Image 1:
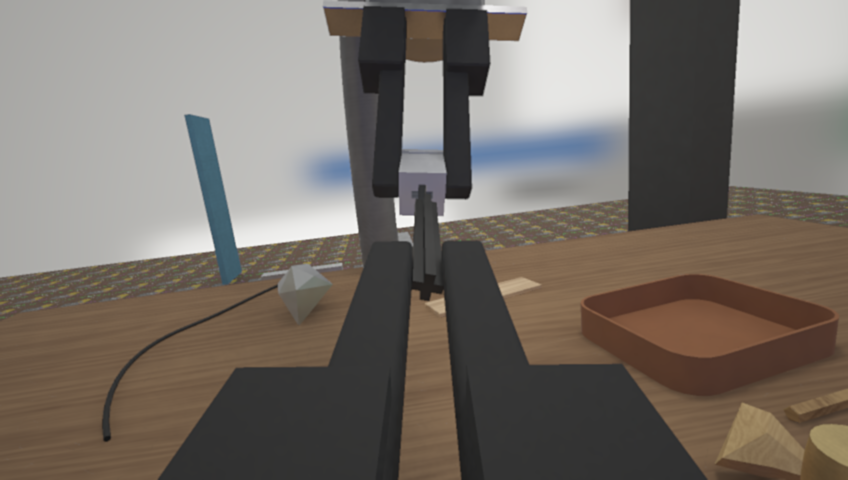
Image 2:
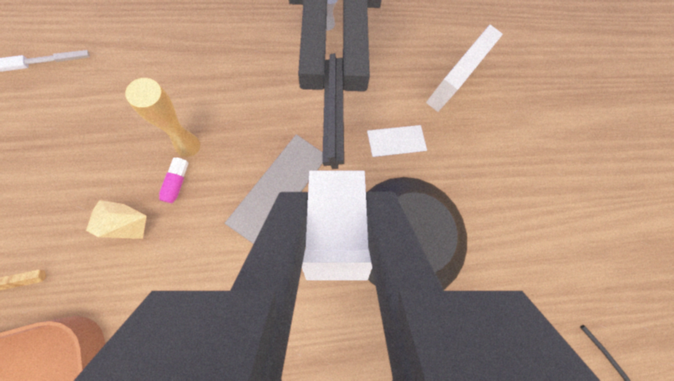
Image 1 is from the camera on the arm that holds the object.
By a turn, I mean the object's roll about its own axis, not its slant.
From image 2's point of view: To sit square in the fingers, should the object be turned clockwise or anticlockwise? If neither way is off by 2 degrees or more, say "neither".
Clockwise
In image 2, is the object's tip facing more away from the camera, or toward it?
Toward
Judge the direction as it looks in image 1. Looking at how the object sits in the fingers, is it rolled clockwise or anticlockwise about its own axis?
Clockwise
